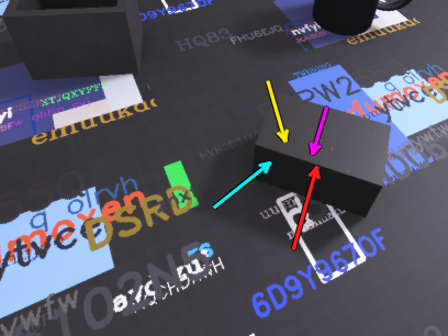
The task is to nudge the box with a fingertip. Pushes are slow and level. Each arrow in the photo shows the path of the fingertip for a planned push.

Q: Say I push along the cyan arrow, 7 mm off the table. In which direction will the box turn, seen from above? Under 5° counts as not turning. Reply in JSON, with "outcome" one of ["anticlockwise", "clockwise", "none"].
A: {"outcome": "clockwise"}
